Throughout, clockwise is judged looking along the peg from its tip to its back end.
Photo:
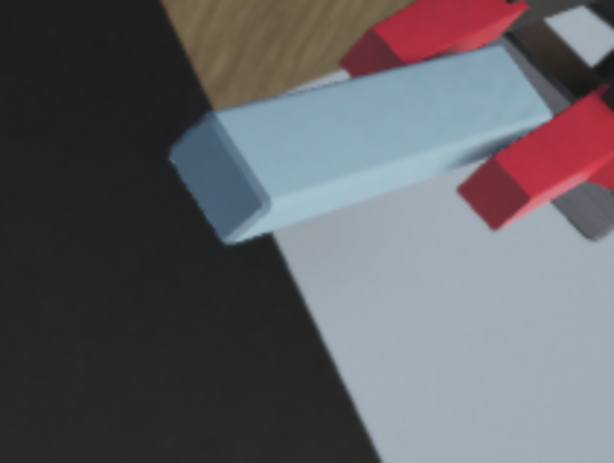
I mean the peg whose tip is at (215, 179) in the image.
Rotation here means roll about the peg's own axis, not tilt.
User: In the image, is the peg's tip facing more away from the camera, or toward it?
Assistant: toward

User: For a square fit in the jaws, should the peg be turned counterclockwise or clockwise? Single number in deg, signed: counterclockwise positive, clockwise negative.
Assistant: 4.6
